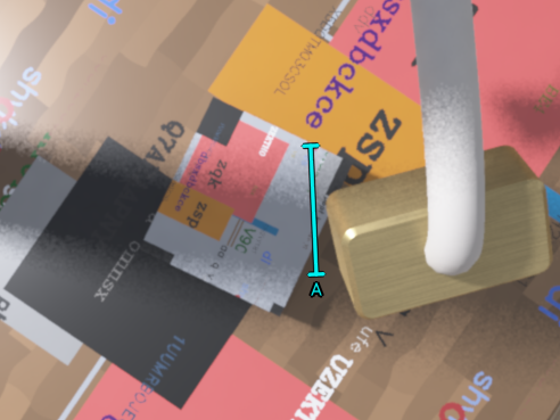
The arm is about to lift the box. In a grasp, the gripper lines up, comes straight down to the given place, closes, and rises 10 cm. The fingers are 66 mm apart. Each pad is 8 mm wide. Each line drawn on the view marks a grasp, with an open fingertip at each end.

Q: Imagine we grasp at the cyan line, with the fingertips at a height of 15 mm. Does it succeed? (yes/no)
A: no
